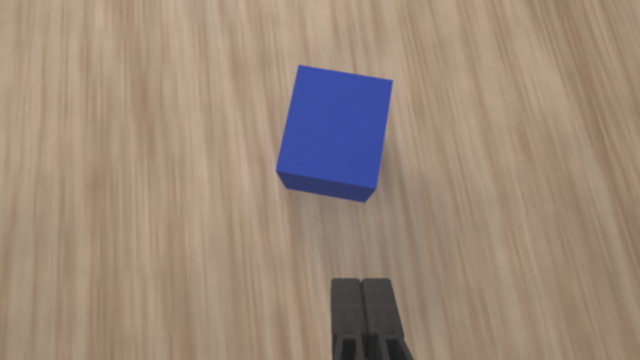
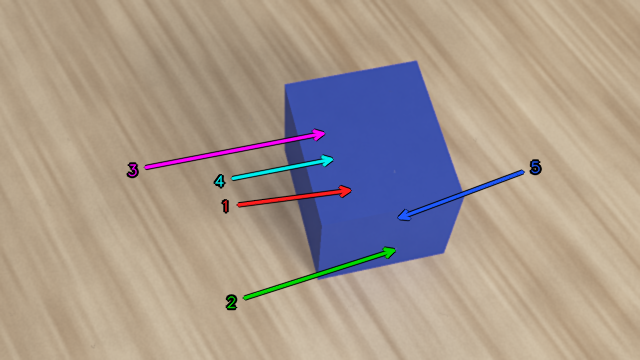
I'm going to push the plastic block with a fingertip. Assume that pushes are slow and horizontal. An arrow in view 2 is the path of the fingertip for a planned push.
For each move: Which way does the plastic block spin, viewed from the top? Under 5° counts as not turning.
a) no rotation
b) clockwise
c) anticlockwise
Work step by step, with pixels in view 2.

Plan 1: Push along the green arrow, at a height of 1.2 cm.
Center of mass: (366, 171)
Path: (245, 297) to (393, 250)
Looking along the push, its line passes 2.6 cm right of the center of mass.
Pushing on the right turns it counterclockwise.
Answer: c
